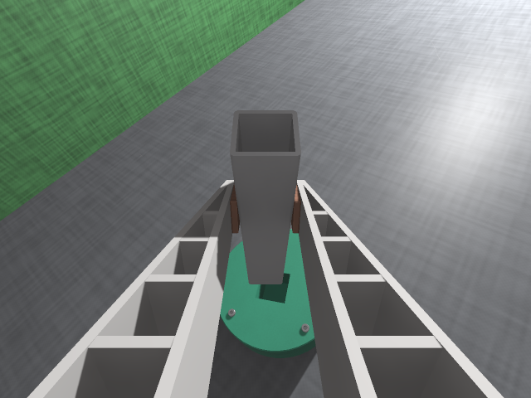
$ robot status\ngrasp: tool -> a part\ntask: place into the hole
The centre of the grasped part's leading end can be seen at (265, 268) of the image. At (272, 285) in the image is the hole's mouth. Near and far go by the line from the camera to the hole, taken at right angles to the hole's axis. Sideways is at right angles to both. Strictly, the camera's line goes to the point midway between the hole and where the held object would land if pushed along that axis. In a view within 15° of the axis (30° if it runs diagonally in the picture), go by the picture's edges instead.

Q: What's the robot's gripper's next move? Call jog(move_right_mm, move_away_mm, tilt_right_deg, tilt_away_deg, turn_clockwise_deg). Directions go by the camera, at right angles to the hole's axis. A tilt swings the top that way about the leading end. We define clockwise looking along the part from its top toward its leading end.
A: jog(0.2, 0.0, -8, 6, 13)
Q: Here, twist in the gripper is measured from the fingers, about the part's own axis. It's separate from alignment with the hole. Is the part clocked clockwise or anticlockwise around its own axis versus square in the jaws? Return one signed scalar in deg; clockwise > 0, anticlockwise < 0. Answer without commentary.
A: 0
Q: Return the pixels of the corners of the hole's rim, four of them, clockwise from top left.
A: (262, 269), (290, 274), (284, 303), (254, 297)
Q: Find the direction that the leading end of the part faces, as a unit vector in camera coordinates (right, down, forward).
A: [0.00, 0.58, 0.81]
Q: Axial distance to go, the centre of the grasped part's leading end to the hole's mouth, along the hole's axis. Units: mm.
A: 29.3 mm
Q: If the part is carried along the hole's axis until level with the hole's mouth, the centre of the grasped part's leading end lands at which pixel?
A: (272, 285)
